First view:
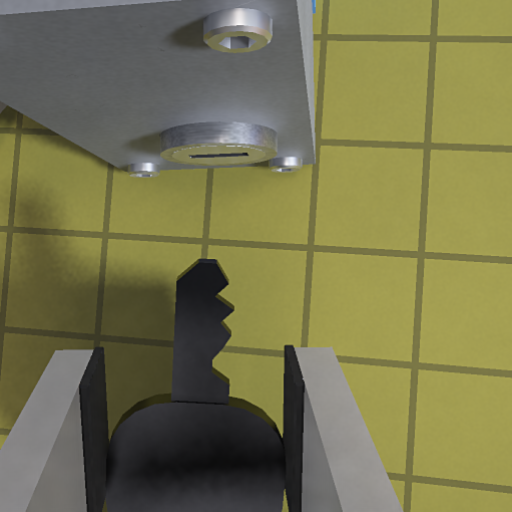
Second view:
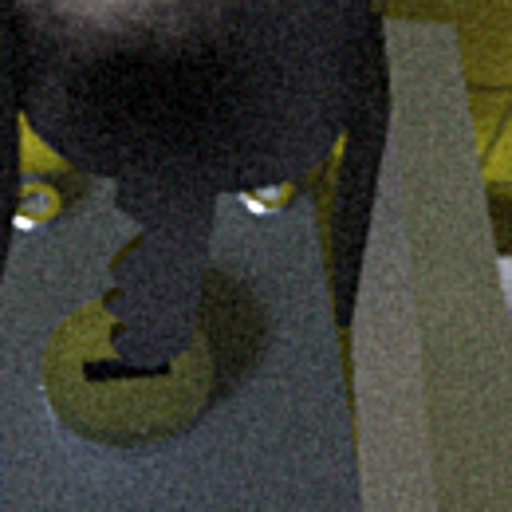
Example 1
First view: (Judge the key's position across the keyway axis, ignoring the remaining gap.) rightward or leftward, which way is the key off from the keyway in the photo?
leftward

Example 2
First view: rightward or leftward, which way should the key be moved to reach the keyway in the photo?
rightward

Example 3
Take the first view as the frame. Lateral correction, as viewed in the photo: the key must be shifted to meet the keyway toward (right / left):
Right

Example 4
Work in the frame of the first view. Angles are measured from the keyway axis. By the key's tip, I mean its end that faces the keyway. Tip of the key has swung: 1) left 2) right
2

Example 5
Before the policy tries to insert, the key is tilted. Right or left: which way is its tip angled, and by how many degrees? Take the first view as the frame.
Right, 3.8 degrees

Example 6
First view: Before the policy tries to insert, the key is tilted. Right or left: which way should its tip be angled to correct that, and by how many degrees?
Left, 3.8 degrees

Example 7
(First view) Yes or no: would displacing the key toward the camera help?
No

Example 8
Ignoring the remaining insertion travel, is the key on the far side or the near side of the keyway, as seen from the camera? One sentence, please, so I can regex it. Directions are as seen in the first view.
It is on the near side.

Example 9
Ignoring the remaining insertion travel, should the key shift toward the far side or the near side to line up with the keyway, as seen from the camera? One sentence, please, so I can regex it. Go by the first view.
It should shift toward the far side.

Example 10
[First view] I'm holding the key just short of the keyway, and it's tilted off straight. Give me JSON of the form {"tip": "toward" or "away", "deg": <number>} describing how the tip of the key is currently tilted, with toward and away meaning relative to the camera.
{"tip": "toward", "deg": 19.0}
